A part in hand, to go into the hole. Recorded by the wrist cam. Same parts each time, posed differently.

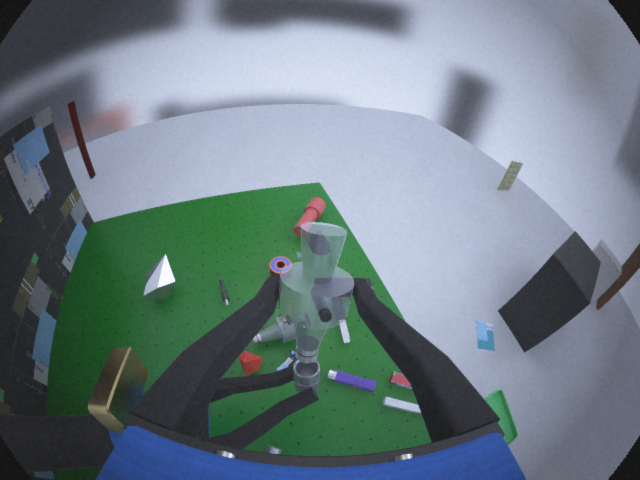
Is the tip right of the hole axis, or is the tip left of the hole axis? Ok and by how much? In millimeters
0.0 mm
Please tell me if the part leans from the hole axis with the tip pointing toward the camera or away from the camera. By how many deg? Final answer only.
2 deg toward
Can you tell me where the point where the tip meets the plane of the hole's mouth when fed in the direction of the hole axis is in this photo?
[306, 364]
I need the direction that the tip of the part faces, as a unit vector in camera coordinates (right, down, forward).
[-0.13, 0.94, 0.31]
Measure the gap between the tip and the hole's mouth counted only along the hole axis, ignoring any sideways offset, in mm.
10.2

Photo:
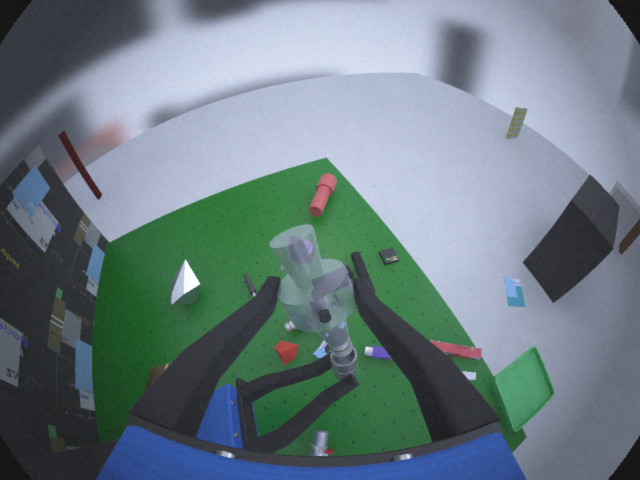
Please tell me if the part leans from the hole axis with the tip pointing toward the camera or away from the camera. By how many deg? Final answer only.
4 deg toward
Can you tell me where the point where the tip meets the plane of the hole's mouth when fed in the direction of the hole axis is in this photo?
[343, 352]
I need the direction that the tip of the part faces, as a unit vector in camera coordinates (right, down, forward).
[0.33, 0.86, 0.37]
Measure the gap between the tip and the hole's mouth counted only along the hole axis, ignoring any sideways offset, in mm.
4.8

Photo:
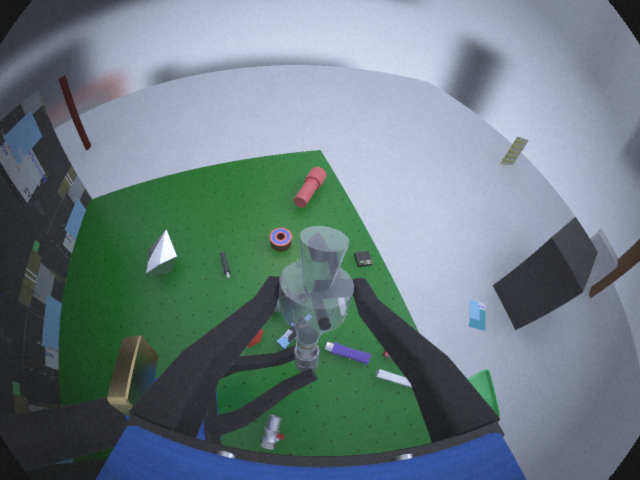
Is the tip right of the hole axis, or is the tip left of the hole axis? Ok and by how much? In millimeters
0.5 mm left
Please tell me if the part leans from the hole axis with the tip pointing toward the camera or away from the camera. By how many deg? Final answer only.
0 deg
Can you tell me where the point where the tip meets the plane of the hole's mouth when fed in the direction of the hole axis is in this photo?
[306, 353]
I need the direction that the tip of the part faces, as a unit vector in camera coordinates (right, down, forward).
[-0.14, 0.86, 0.50]
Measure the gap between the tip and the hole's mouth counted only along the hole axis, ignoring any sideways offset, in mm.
11.5

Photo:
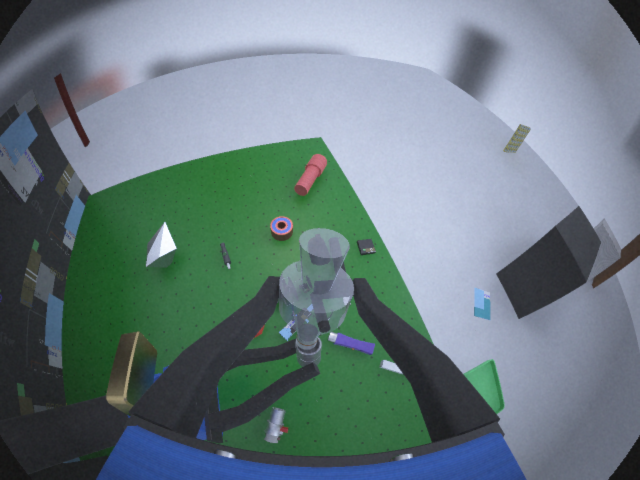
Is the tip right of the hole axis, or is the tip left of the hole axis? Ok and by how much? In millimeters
1.5 mm left
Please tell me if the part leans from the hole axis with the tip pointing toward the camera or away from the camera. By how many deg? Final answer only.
2 deg away
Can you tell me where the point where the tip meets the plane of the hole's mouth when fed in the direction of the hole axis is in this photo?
[306, 342]
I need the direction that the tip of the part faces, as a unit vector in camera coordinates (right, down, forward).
[-0.14, 0.82, 0.56]
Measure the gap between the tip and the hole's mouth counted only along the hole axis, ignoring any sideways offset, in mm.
1.4

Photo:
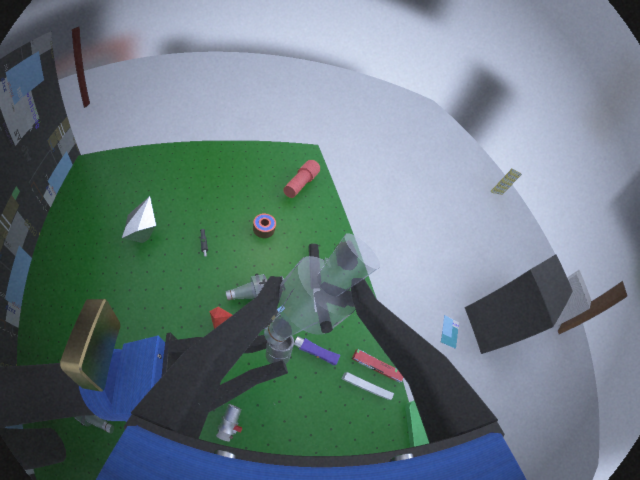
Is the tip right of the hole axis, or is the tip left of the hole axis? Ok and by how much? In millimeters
5.6 mm left
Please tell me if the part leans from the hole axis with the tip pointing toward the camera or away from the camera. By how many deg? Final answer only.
0 deg
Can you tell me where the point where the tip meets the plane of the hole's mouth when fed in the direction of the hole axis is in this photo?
[273, 338]
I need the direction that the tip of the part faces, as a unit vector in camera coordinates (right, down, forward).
[-0.60, 0.69, 0.41]
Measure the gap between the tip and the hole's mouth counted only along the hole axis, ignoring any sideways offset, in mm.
3.0

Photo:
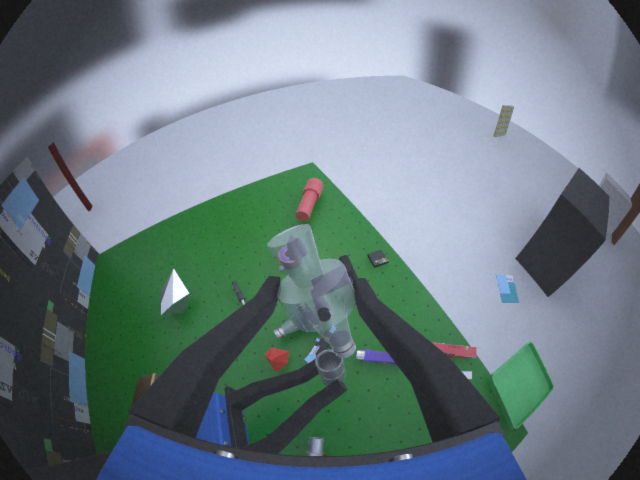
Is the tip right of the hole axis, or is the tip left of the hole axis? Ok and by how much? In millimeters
12.9 mm right
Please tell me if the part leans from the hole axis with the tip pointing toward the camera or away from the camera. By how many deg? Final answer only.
6 deg toward
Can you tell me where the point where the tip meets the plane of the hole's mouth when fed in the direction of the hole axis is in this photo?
[346, 352]
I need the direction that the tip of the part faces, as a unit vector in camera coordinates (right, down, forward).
[0.37, 0.86, 0.34]
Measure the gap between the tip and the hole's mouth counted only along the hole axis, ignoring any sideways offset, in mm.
2.8

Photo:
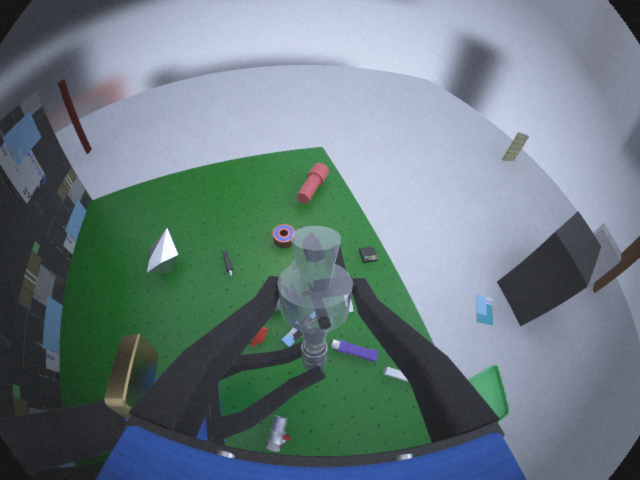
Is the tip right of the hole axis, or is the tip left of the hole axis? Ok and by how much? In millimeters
0.0 mm
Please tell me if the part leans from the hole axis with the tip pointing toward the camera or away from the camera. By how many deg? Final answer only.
0 deg
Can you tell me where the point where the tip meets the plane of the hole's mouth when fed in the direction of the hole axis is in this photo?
[314, 346]
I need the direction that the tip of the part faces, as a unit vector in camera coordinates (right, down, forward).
[-0.02, 0.86, 0.50]
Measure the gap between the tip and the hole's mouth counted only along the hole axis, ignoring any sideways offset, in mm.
0.6

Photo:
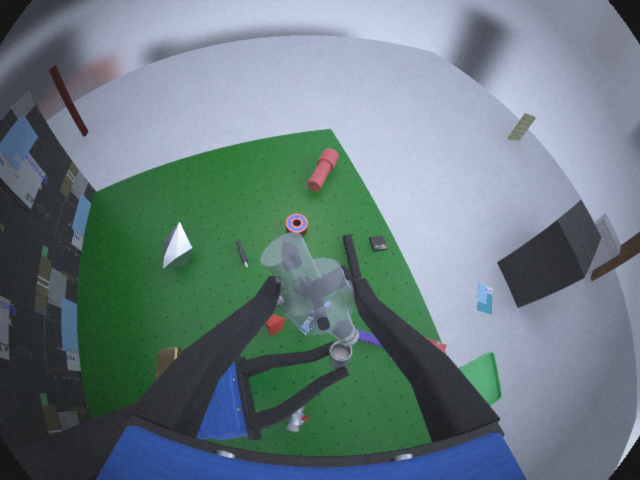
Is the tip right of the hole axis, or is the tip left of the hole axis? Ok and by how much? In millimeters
3.9 mm right
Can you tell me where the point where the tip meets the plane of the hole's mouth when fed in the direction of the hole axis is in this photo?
[344, 354]
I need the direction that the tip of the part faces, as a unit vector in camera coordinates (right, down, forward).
[0.45, 0.73, 0.51]
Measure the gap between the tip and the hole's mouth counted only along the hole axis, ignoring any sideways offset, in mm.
31.6
